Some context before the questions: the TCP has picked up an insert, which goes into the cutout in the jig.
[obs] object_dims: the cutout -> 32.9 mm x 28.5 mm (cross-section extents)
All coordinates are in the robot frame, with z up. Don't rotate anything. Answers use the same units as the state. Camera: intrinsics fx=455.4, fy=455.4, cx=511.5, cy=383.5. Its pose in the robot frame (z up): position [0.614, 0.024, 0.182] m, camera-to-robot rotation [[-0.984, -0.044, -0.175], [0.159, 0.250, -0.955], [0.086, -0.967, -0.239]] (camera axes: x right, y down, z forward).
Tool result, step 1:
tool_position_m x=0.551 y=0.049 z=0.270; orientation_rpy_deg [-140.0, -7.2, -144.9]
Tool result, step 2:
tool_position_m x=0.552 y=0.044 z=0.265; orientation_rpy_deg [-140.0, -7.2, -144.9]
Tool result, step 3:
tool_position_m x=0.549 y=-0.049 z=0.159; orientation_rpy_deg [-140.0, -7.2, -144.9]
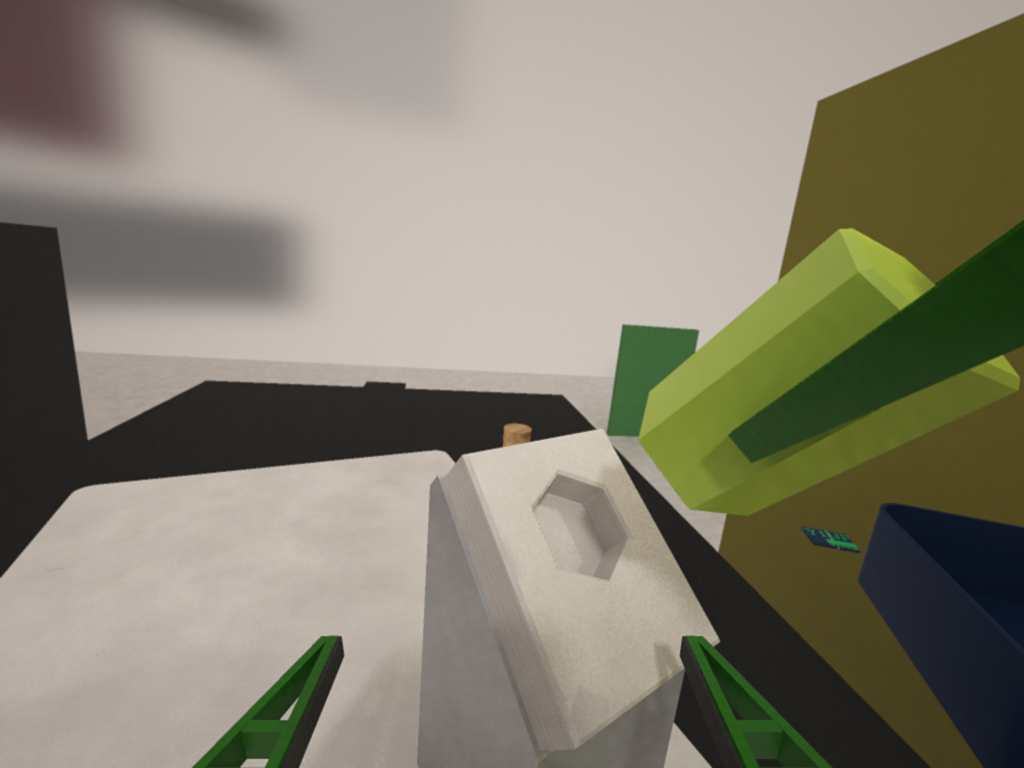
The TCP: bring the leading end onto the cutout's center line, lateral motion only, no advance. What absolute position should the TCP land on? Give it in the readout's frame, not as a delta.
x=0.548 y=-0.050 z=0.159

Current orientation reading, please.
[-140.0, -7.2, -144.9]

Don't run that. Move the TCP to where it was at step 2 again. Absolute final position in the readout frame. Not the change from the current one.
x=0.552 y=0.044 z=0.265
